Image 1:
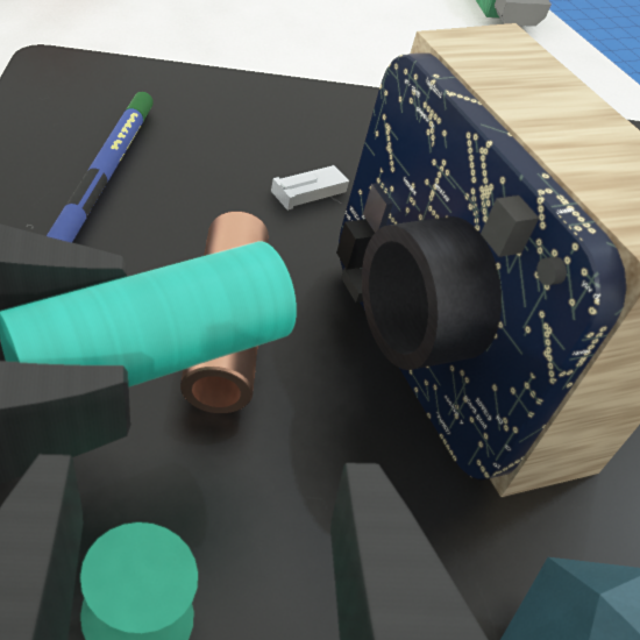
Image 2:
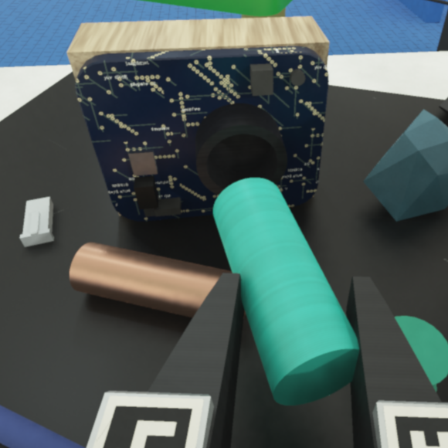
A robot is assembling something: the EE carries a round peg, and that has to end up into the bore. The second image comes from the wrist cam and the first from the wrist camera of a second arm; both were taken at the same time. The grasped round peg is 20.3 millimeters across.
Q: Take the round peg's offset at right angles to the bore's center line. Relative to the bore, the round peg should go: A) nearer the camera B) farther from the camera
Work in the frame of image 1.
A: B

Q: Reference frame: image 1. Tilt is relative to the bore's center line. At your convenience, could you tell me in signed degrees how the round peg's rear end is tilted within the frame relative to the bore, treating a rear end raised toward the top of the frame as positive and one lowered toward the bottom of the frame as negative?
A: -7°

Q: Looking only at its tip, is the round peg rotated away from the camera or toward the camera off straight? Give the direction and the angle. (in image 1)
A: Away from the camera, 6°

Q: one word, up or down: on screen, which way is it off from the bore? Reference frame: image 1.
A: up
